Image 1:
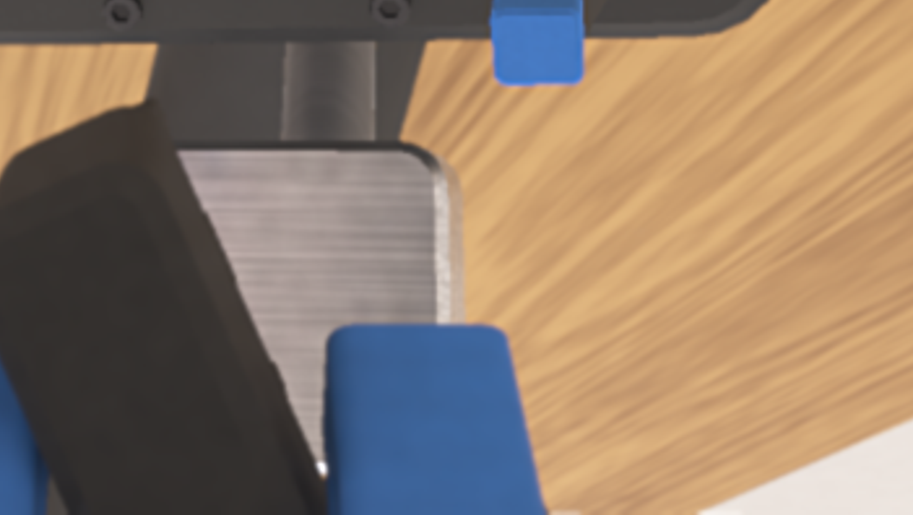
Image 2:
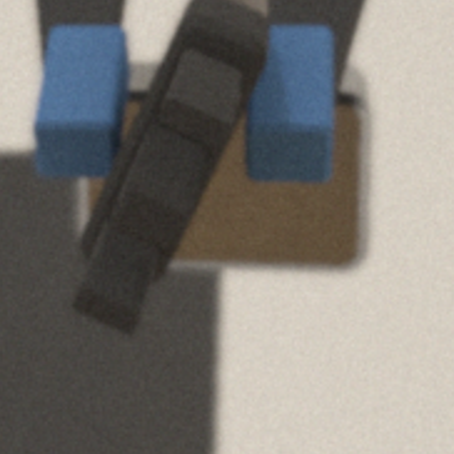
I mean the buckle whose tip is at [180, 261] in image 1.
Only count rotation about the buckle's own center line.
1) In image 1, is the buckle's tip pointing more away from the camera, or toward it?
Away
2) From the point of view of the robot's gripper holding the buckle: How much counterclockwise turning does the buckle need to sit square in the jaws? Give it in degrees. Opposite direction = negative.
-24.2
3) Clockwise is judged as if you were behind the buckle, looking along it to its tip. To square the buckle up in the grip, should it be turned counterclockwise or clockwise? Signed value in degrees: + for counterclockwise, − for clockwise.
-24.2
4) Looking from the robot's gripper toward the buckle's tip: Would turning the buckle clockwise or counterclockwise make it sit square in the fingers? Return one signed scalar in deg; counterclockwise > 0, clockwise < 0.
-24.2
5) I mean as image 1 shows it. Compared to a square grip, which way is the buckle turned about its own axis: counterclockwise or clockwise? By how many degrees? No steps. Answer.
24.2° counterclockwise
